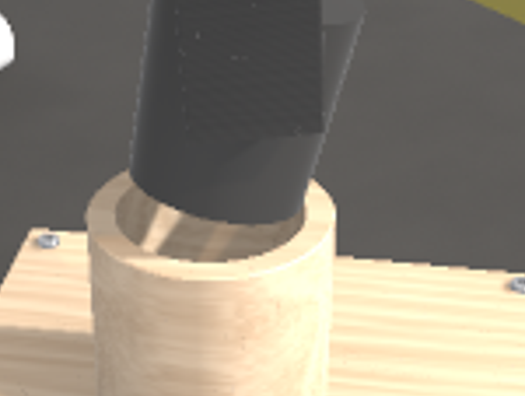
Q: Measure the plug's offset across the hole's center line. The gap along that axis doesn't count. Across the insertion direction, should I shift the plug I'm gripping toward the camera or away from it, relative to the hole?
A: I should shift it away from the camera.
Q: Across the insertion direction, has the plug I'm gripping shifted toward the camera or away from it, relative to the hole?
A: It has shifted toward the camera.
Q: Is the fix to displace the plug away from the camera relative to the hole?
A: Yes
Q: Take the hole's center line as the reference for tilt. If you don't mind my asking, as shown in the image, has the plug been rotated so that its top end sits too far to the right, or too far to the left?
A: Its top end sits 12° too far to the right.
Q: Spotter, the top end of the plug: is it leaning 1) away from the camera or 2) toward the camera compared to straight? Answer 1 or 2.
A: 1
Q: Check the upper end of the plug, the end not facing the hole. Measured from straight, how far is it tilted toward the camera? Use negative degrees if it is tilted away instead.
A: -6°
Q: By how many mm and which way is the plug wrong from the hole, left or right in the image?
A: 1 mm right
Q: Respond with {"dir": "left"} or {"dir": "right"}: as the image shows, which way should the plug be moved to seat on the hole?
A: {"dir": "left"}
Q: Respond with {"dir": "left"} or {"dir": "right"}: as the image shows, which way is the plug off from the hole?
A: {"dir": "right"}
